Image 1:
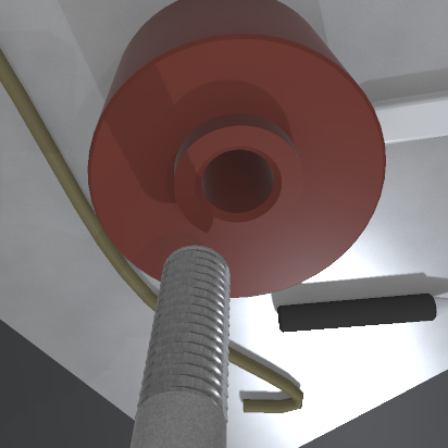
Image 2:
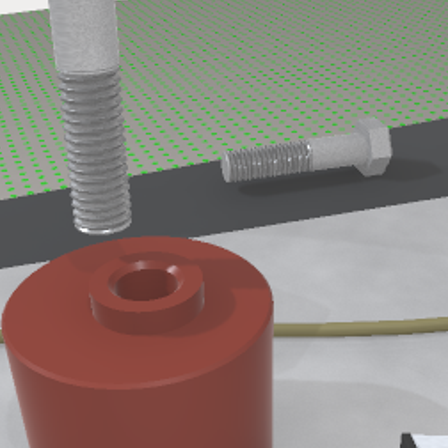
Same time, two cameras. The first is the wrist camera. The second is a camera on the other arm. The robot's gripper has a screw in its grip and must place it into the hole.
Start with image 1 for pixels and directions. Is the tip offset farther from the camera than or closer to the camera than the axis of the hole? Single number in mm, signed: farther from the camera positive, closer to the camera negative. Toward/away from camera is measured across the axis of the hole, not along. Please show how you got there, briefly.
Image 1: tip at (196,271), hole at (238,185)
Image 2: tip at (103,223), hole at (145,280)
Let g be the gap along the axis, d the offset away from image 1's camera, and s the offset to the right in image 1
s ≈ -14.0 mm
In image 1 it looks 22.7 mm out along the axis: 0.48 g + 0.87 d + 0.08 s = 22.7
In image 2 it looks 20.5 mm out along the axis: 0.85 g + 0.25 d - 0.46 s = 20.5
Solving: g = 10.1 mm, d = 21.8 mm
So: +21.8
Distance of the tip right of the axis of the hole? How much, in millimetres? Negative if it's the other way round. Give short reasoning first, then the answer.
Tip at (196,271), hole at (238,185)
Gap along the axis ≈ 10.1 mm
Pushed straight in, it lands at (196,251)
Its miss has a component of 47.3 px left
Scale that way ≈ 3.38 px/mm
Offset = 47.3 / 3.38 = 14.0 mm
So: -14.0
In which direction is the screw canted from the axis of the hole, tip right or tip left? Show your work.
Tip at (196,271)
50 mm back along its center line: (182,414)
If it were straight, that would be at (199,412)
The difference has a component of 17.4 px left
At about 4.64 px/mm, that's 17.4 / 4.64 = 3.8 mm
Its tail end leans asin(3.8 / 50) = 4° that way, so its tip points right
So: Right
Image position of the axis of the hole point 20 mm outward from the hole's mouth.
(244,222)
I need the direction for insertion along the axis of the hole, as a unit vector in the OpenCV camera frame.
[0.03, -0.48, 0.88]
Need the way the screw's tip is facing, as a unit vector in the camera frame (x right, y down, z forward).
[0.10, -0.49, 0.87]
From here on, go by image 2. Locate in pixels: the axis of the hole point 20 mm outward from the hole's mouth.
(140,225)
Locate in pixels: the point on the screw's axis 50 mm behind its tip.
(88,74)
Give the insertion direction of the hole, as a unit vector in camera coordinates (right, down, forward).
[0.05, 0.82, 0.57]
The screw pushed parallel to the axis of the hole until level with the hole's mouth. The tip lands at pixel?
(106,249)
